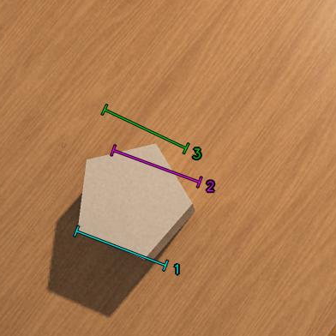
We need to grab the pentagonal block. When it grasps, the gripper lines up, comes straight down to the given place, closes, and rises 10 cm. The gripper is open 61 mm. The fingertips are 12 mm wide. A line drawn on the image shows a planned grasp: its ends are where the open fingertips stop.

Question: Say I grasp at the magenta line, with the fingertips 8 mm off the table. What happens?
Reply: It slips out as the fingers close.
